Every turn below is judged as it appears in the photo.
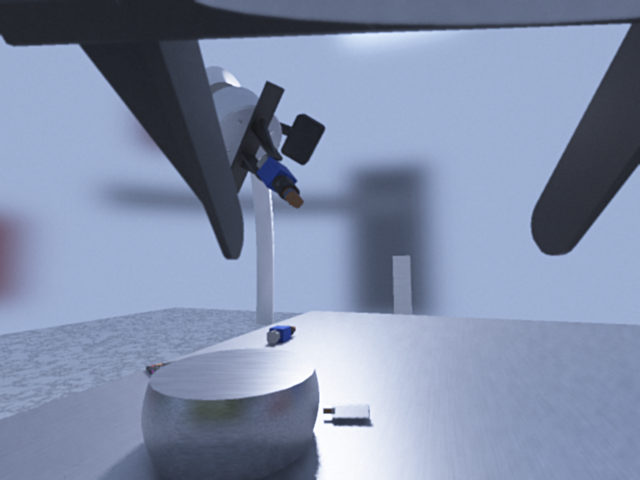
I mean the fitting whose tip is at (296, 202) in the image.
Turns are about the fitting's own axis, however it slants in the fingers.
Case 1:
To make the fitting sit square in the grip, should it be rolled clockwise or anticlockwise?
anticlockwise
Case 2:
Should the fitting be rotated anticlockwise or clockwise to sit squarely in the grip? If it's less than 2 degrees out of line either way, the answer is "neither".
anticlockwise
